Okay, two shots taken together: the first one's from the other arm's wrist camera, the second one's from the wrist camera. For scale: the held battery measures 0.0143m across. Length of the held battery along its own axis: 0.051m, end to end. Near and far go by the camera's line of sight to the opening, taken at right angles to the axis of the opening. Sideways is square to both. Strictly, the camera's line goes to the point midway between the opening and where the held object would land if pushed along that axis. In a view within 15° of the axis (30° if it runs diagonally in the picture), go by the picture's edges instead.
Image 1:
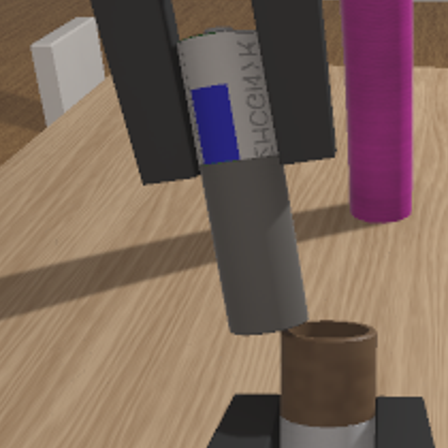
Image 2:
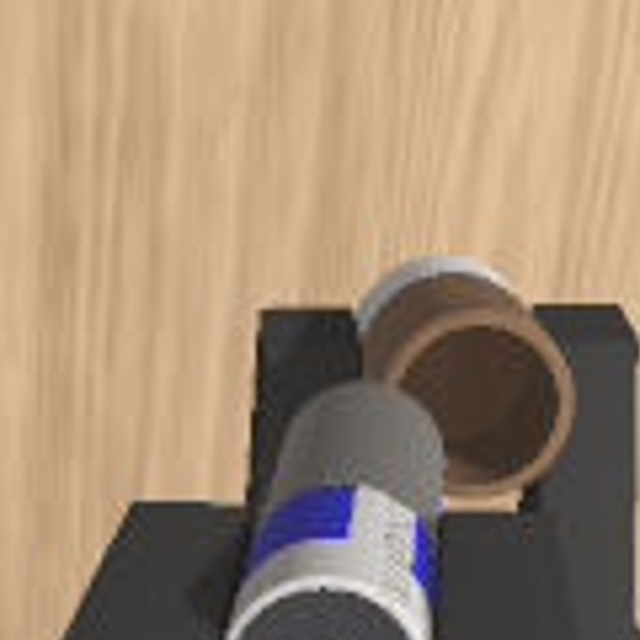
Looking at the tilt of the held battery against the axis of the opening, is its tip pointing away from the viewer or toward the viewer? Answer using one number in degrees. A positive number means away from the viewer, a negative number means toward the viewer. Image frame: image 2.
4
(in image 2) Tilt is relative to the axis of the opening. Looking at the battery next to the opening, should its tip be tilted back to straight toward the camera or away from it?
Its tip should be tilted back toward the camera.
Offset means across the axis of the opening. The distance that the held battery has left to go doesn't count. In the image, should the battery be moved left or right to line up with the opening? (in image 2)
Right
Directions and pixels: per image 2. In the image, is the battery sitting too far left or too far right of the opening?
Left
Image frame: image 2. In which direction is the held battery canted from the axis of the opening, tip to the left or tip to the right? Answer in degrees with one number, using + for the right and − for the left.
8
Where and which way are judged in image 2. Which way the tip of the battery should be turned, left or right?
It should be turned to the left.
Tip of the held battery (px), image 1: (269, 326)
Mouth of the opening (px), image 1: (328, 329)
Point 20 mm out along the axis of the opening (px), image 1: (329, 220)
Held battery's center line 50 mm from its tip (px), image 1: (219, 36)
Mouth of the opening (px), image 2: (477, 406)
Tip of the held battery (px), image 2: (364, 457)
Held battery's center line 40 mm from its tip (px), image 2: (334, 623)
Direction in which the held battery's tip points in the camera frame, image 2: [-0.02, -0.25, 0.97]
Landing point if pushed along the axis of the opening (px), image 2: (362, 453)
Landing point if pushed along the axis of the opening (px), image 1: (269, 333)
